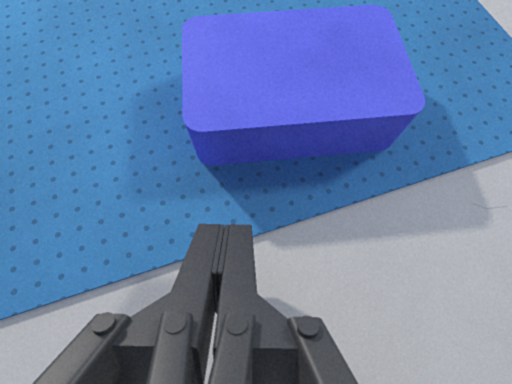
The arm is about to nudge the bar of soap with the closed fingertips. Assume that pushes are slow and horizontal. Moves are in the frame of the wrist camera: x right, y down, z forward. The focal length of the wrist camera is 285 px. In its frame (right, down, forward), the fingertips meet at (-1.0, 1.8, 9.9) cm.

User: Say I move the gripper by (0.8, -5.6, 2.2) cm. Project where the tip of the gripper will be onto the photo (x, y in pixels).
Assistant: (249, 103)

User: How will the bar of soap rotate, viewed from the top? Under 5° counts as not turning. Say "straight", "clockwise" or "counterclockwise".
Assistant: clockwise

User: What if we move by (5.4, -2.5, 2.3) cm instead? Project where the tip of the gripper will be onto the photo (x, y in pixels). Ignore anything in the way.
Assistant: (356, 177)

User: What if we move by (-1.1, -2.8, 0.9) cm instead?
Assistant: (198, 165)

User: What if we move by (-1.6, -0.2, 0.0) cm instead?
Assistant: (178, 237)
